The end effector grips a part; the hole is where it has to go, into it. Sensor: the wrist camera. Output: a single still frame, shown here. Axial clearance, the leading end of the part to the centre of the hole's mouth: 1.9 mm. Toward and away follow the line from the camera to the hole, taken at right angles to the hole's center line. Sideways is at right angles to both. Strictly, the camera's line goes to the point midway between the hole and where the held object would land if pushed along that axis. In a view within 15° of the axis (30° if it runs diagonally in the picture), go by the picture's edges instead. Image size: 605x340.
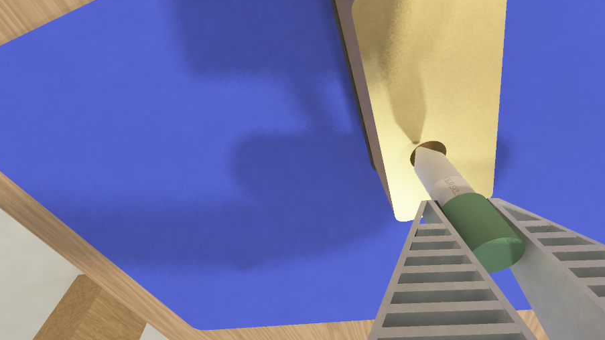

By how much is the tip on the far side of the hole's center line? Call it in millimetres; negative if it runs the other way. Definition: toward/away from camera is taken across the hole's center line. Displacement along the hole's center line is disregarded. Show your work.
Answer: Tip at [419, 149], hole at [428, 155]
Gap along the axis ≈ 1.9 mm
Pushed straight in, it lands at [417, 146]
Its miss has a component of 13.2 px toward the camera
Scale that way ≈ 2.19 px/mm
Offset = 13.2 / 2.19 = 6.0 mm
Final answer: -6.0
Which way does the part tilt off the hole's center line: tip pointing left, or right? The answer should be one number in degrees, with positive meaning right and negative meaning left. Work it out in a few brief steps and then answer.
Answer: Tip at [419, 149]
30 mm back along its center line: [463, 211]
If it were straight, that would be at [460, 214]
The difference has a component of 4.2 px right
At about 4.21 px/mm, that's 4.2 / 4.21 = 1.0 mm
Its back end leans asin(1.0 / 30) = 2° that way, so its tip points left
Final answer: -2
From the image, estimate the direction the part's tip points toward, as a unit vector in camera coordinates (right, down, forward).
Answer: [-0.03, -0.57, 0.82]
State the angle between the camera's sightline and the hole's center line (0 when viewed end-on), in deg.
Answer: 43°
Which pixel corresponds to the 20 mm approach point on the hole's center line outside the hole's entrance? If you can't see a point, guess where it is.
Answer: [453, 194]
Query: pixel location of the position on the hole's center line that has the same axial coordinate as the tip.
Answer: [430, 158]
